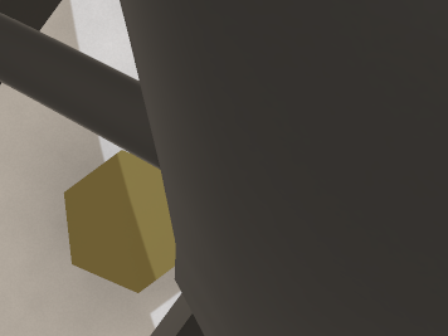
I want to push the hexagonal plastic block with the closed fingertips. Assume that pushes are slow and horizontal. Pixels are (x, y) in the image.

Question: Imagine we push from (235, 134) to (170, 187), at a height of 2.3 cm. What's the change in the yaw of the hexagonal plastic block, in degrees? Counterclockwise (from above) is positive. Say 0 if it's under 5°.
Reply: 0
